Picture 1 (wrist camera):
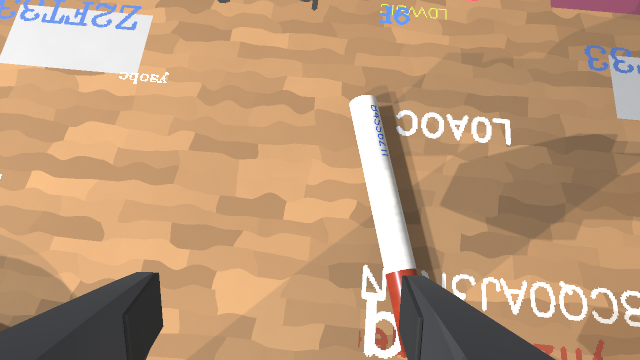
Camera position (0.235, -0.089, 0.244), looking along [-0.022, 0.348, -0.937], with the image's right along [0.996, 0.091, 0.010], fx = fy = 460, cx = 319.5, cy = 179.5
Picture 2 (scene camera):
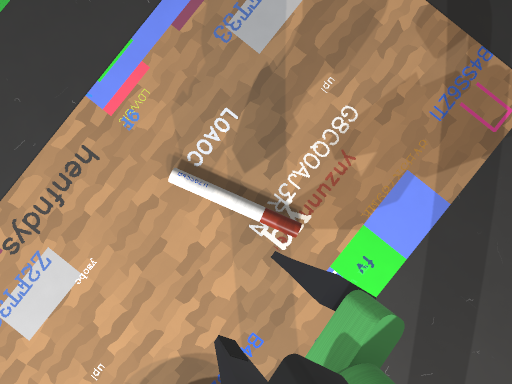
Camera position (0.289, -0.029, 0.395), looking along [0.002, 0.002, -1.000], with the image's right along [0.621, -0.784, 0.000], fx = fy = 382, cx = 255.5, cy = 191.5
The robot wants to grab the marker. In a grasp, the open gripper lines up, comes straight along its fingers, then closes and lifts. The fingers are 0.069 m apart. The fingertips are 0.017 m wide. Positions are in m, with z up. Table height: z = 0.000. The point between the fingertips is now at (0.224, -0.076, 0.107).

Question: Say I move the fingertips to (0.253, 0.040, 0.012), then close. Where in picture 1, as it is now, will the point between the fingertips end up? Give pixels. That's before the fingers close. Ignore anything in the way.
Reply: (368, 113)

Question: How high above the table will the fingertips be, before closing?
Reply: 0.012 m

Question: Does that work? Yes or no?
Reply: Yes

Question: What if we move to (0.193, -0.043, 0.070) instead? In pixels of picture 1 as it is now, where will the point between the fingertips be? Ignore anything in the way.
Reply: (218, 216)

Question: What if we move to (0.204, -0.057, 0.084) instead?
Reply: (234, 246)

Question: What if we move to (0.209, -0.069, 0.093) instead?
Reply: (239, 277)

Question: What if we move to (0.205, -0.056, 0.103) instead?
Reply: (227, 229)

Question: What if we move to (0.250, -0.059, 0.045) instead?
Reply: (357, 278)

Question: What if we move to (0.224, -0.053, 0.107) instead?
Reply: (290, 222)

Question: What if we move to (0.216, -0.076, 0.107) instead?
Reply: (254, 298)

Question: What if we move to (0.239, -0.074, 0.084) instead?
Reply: (330, 306)
